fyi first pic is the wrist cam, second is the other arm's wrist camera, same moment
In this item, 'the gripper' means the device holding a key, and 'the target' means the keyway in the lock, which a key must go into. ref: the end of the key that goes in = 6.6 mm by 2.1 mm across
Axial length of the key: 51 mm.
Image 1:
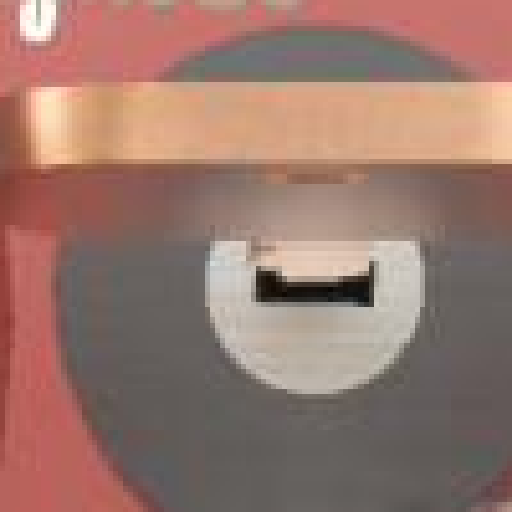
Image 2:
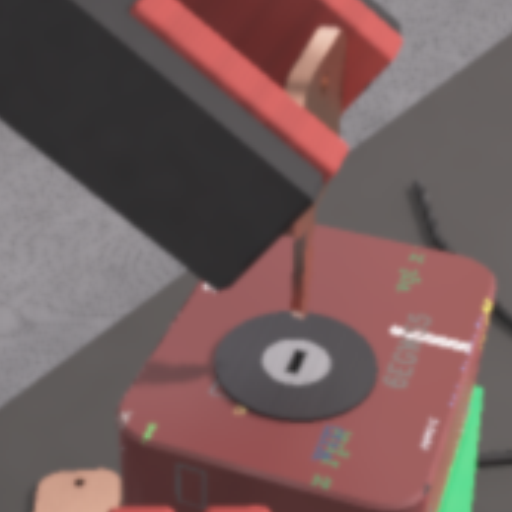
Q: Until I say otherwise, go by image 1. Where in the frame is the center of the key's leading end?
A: (305, 260)
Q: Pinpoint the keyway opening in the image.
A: (314, 282)
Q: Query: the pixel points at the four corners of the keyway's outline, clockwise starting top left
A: (255, 259), (375, 262), (374, 306), (253, 303)
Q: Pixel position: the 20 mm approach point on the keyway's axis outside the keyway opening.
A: (316, 240)
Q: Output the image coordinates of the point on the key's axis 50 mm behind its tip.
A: (313, 123)
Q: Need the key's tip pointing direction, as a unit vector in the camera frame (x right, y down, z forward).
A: [-0.03, 0.32, 0.95]
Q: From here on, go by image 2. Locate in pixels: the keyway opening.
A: (296, 361)
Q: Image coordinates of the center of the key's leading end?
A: (300, 314)
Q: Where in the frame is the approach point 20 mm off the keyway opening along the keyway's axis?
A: (302, 275)
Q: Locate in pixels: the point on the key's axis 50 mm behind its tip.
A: (315, 54)
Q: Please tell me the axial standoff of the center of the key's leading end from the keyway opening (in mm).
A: 11 mm
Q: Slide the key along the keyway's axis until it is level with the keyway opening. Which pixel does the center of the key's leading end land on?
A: (297, 359)
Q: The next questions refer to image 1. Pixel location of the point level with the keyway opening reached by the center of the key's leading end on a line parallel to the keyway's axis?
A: (304, 282)
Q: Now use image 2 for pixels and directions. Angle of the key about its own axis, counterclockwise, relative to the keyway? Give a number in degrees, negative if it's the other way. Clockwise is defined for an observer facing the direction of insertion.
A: 2
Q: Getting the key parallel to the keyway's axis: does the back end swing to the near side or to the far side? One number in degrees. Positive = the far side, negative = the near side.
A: 0
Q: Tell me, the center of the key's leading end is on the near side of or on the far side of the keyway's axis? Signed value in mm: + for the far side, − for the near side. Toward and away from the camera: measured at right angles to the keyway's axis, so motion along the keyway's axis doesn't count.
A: 1
